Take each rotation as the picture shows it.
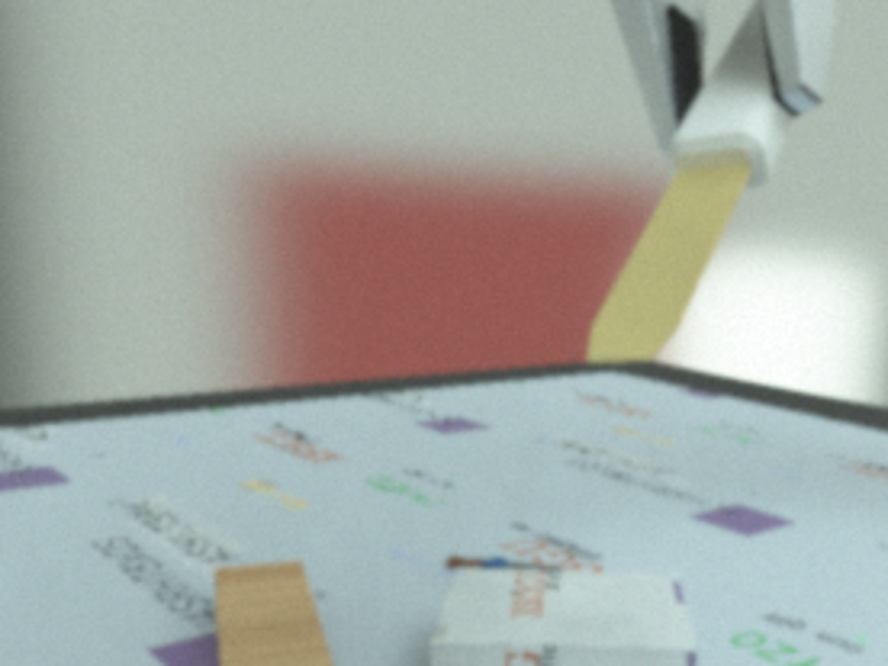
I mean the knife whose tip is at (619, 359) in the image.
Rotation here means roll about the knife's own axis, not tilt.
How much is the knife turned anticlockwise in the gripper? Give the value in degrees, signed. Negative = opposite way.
-17
